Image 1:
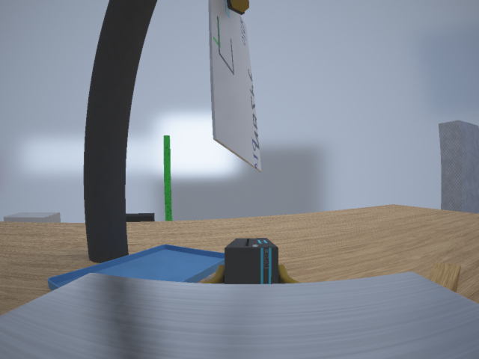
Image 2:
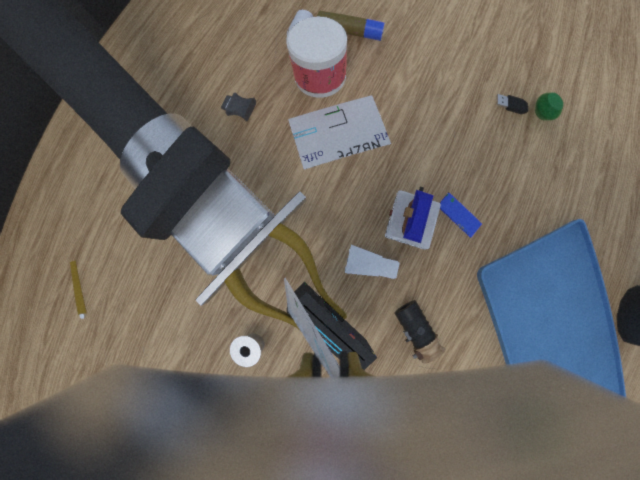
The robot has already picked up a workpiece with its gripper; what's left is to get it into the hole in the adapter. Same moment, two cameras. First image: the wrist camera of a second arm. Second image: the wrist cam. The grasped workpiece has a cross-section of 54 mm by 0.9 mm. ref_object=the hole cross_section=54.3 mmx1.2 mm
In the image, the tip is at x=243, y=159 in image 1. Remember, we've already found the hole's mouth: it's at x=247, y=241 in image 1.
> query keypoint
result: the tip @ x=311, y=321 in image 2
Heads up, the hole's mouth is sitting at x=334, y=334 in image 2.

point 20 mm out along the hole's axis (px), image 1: x=247, y=196
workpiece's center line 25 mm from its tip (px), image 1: x=238, y=98
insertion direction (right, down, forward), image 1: [0.00, 0.99, -0.17]
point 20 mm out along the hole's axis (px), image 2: x=338, y=344
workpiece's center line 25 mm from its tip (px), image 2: x=316, y=333
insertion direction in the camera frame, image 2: [-0.07, -0.06, 1.00]
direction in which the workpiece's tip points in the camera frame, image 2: [-0.11, 0.00, 0.99]
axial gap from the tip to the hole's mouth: 30.7 mm
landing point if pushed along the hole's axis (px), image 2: x=308, y=307
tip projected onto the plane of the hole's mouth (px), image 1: x=243, y=245
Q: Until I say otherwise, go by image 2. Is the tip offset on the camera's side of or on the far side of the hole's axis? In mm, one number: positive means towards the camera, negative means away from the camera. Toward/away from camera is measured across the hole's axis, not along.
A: 21.0
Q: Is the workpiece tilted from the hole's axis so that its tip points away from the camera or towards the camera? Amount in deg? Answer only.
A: 3° away
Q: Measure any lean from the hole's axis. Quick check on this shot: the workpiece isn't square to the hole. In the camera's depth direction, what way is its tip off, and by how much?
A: Away from the camera, 3°
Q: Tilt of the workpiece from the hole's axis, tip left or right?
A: left
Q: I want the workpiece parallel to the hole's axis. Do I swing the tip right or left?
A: right
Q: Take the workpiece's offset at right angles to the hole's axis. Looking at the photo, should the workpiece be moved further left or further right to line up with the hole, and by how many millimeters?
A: Further right, 11.1 mm
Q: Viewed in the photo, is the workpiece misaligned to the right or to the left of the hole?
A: Left
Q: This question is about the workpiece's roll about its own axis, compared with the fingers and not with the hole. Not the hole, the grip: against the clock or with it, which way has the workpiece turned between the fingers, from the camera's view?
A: against
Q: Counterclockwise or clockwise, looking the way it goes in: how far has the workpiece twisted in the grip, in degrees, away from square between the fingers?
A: counterclockwise, 30 degrees
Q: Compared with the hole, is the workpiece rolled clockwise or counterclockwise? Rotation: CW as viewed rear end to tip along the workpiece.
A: clockwise
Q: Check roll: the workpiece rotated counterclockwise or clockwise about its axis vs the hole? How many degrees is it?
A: 15° clockwise
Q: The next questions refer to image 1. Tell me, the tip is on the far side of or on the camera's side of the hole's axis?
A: camera's side
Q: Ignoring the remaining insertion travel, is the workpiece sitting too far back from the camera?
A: No.
